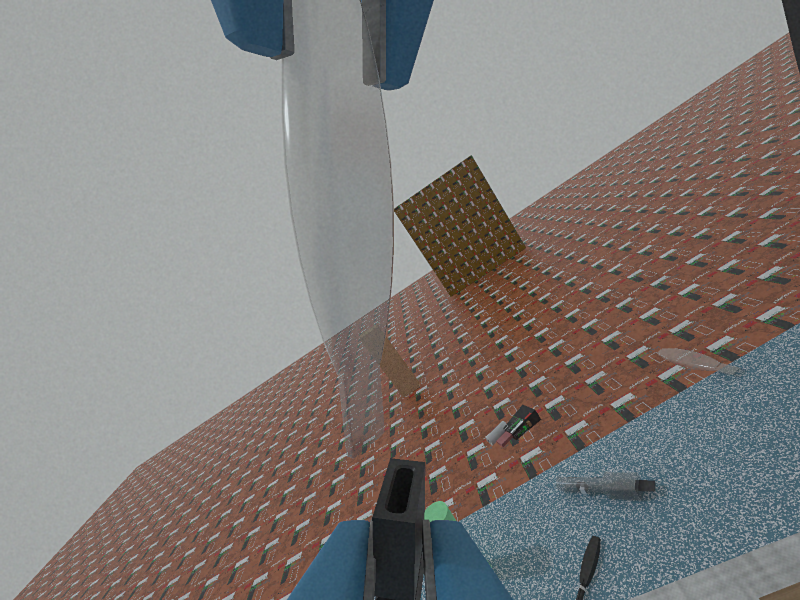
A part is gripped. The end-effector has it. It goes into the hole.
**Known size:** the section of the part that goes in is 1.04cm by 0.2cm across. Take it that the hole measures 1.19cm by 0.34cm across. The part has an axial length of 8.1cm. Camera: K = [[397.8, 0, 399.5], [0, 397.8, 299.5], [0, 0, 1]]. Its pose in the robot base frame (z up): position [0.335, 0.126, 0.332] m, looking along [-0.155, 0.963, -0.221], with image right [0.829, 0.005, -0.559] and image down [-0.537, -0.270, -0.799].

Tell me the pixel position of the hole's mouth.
(401, 487)

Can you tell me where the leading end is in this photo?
(366, 443)

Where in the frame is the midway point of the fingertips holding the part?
(332, 71)

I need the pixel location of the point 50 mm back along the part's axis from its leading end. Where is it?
(343, 181)

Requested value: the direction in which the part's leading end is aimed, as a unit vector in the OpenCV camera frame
[0.06, 0.97, 0.25]

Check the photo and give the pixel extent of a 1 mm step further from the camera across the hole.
3.8

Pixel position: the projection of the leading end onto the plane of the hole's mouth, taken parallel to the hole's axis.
(367, 467)

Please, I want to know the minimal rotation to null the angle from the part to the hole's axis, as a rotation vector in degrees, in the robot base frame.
[1, 3, 0]

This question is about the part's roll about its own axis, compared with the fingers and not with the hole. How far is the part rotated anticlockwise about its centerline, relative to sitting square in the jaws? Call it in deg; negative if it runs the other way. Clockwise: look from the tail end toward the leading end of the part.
7

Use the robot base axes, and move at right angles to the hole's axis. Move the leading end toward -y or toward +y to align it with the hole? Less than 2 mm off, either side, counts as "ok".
-y

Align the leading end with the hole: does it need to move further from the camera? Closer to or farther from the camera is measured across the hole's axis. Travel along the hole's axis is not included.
no

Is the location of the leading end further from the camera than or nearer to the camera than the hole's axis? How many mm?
further, 5.9 mm

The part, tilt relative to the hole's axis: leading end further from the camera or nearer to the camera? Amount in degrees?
nearer, 1°

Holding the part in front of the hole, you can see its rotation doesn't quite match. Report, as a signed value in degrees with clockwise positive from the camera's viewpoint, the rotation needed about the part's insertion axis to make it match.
-24 degrees

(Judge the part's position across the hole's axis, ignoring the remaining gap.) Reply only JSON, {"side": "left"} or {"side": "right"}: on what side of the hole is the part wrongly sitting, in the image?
{"side": "left"}

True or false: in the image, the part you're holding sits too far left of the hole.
True

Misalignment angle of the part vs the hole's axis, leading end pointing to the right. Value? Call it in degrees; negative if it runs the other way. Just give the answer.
3
